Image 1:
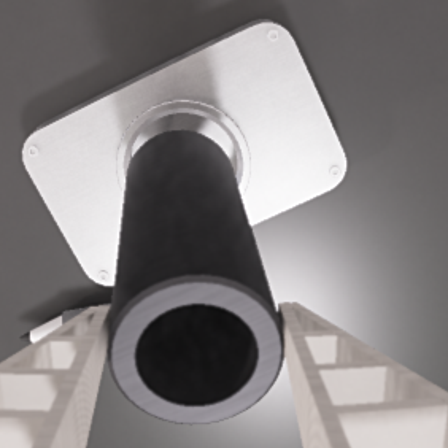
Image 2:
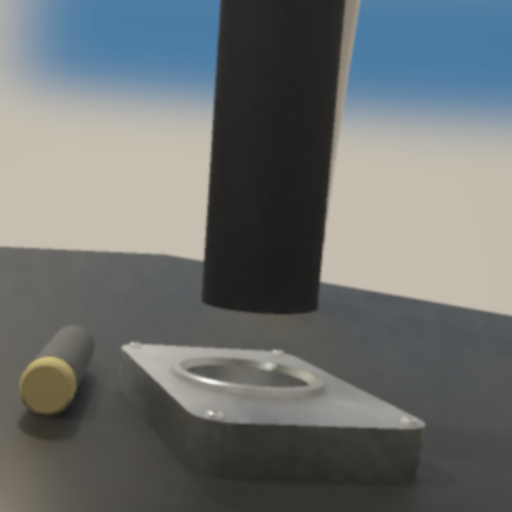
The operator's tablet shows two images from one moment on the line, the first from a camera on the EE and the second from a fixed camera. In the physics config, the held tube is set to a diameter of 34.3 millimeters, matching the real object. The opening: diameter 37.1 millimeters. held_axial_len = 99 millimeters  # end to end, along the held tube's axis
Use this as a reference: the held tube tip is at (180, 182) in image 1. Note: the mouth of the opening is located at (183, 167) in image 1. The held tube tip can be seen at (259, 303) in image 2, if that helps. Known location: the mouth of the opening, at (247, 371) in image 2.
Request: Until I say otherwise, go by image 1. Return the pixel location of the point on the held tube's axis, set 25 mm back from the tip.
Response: (183, 212)
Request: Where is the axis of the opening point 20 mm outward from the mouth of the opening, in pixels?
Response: (182, 185)
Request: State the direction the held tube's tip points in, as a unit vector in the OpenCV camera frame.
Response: [-0.05, -0.32, 0.95]
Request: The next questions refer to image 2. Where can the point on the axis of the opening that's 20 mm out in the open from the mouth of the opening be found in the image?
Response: (254, 305)
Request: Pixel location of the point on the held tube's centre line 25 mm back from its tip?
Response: (265, 219)
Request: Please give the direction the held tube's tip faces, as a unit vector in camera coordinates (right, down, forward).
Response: [-0.05, 0.98, 0.19]
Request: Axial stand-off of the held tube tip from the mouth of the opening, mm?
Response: 21 mm
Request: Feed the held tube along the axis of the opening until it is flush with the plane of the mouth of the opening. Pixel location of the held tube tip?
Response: (251, 371)
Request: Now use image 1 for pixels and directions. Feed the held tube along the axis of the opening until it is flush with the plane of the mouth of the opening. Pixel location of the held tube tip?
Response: (181, 164)
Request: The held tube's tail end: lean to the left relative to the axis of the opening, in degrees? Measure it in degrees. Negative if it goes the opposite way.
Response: -3
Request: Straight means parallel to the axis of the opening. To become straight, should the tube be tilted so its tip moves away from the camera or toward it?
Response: It should be tilted so its tip moves away from the camera.
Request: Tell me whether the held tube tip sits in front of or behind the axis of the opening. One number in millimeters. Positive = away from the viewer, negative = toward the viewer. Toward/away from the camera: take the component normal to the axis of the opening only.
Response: -1
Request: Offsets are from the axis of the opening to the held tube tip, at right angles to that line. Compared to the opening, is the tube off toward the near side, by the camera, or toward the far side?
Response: Toward the near side, 1 mm.
